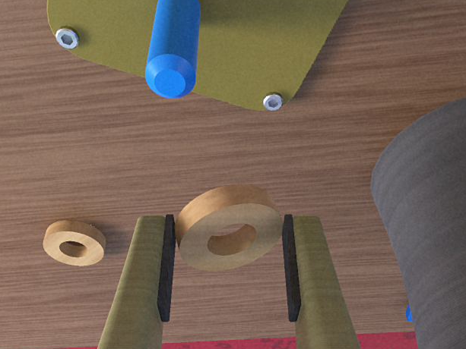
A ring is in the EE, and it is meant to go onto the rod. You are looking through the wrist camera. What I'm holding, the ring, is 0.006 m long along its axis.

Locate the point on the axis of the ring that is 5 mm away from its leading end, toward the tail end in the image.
(231, 237)
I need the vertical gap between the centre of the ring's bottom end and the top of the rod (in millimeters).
14.4 mm
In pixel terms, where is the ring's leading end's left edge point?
(173, 228)
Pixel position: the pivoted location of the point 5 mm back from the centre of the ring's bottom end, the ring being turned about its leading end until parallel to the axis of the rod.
(225, 237)
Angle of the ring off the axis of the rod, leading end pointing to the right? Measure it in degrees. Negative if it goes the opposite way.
-15.6
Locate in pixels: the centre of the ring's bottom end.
(225, 220)
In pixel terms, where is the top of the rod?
(169, 83)
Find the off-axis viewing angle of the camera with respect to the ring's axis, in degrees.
53.1 deg
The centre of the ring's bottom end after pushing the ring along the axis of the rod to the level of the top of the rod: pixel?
(225, 174)
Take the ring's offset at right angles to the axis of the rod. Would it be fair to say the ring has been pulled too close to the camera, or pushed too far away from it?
pushed
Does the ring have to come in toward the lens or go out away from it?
in
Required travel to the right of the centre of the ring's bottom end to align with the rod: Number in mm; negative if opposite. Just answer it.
-13.2
